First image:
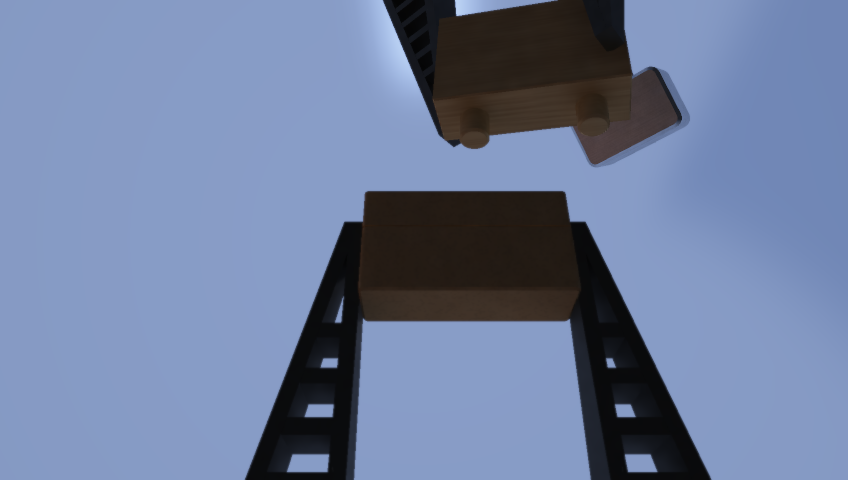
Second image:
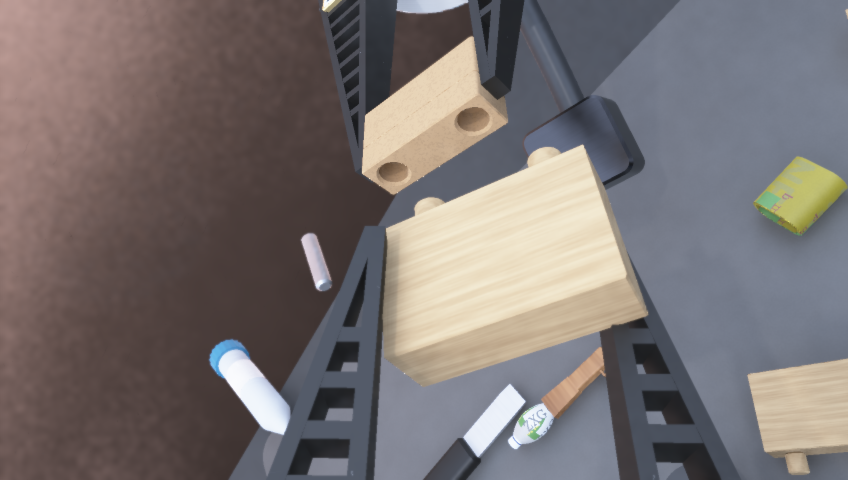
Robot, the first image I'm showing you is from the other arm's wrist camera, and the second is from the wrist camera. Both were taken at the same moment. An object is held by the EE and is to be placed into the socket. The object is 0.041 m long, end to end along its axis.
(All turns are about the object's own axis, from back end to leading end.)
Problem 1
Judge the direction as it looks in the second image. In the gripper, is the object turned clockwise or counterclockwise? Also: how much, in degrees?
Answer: Counterclockwise, 28°
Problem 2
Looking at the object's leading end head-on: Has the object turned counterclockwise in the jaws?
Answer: No
